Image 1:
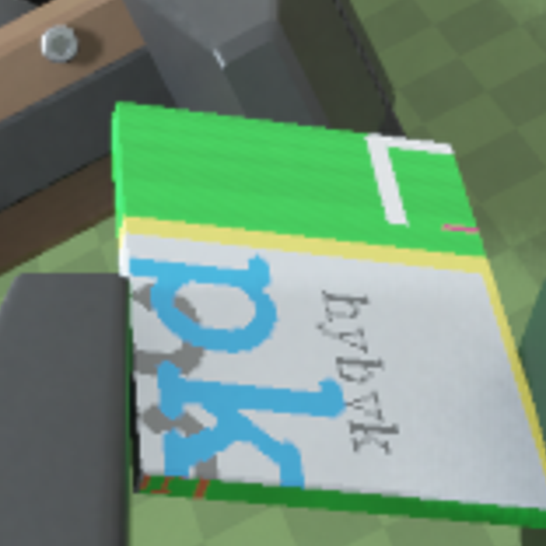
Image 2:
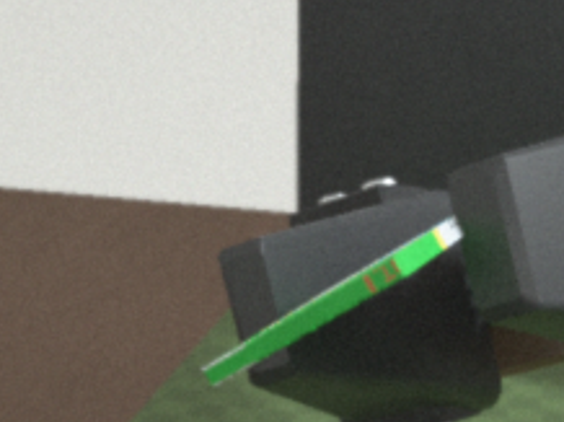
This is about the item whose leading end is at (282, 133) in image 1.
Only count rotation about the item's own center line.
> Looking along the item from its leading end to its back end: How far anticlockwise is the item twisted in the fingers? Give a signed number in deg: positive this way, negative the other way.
12
